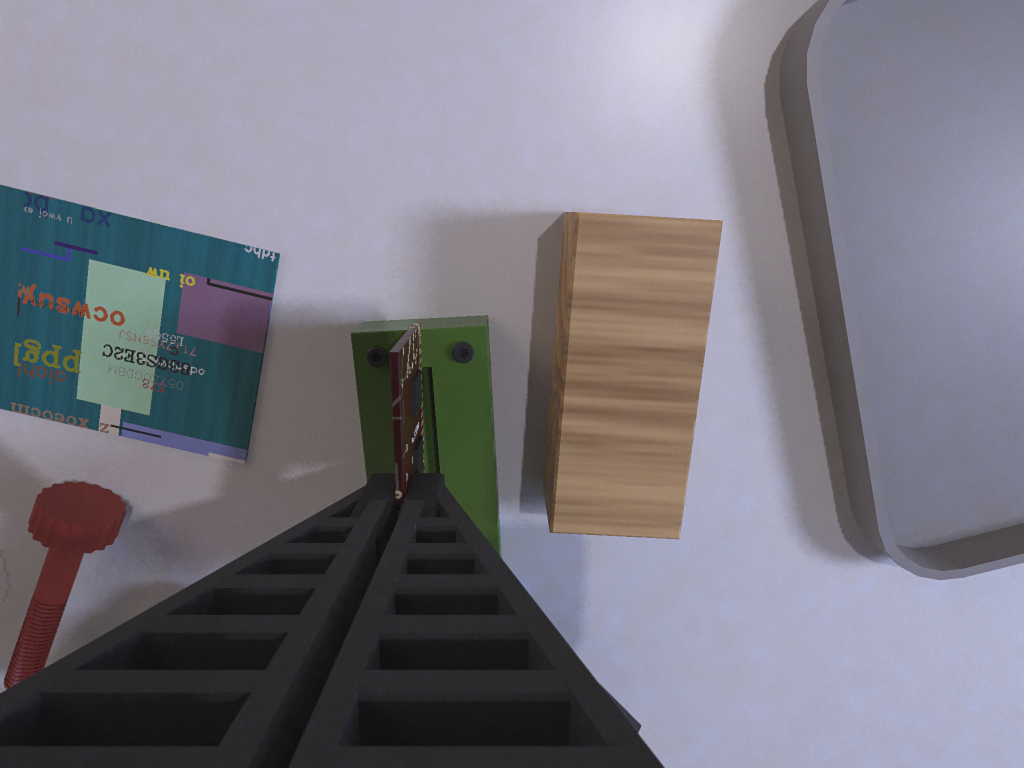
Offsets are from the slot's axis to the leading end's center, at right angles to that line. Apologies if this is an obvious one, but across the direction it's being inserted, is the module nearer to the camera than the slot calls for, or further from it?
nearer
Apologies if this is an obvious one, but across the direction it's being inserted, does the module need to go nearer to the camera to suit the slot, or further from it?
further
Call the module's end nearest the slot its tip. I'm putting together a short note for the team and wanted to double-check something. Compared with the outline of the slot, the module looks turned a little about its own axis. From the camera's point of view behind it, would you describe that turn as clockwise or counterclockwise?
Clockwise
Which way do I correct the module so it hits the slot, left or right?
right
